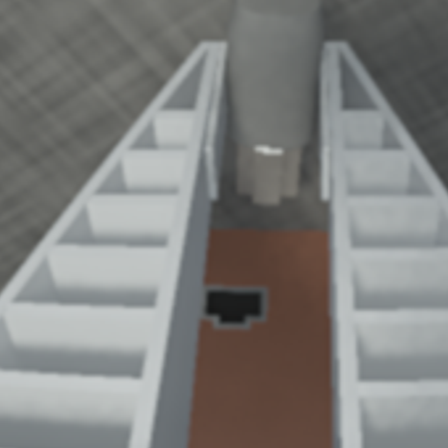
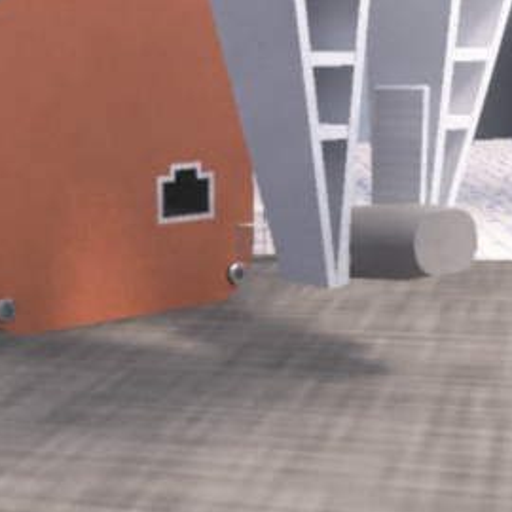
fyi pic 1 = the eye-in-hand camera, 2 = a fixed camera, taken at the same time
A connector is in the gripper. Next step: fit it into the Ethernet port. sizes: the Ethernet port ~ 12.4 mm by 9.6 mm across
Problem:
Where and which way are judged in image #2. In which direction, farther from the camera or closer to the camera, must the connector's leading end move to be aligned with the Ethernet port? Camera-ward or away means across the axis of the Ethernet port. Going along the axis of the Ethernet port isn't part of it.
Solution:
Farther
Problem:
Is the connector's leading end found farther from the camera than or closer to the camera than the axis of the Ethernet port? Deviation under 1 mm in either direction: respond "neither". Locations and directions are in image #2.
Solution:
Closer
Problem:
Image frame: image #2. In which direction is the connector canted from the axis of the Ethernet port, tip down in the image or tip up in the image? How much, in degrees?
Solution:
5° down
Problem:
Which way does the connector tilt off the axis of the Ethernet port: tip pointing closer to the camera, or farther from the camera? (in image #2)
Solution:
Farther
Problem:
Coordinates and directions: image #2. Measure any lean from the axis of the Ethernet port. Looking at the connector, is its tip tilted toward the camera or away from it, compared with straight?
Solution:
away
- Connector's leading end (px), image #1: (267, 183)
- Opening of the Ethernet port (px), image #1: (233, 303)
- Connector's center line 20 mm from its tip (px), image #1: (271, 109)
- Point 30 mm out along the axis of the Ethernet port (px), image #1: (228, 203)
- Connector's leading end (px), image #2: (260, 240)
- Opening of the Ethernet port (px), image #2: (186, 197)
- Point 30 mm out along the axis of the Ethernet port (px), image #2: (287, 208)
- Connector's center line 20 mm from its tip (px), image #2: (335, 241)
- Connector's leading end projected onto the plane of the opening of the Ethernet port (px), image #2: (158, 225)
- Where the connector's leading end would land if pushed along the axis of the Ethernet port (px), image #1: (268, 286)
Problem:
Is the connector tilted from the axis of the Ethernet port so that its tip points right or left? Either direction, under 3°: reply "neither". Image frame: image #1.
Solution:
neither
